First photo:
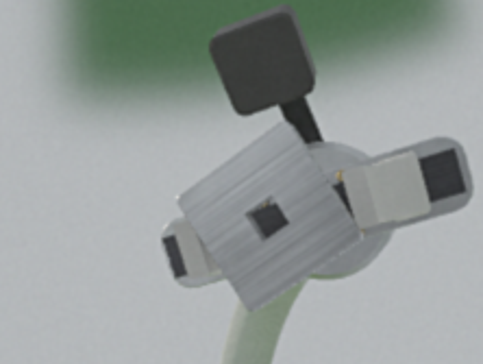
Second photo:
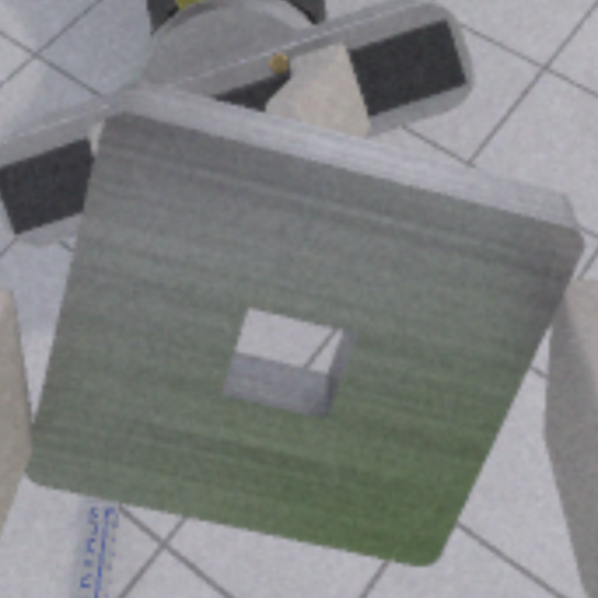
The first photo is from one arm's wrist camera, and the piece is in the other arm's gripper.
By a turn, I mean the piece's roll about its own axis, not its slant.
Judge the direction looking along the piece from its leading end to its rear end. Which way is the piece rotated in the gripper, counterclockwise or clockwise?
counterclockwise

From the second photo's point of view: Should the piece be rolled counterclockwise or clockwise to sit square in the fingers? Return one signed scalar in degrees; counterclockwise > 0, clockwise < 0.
+17
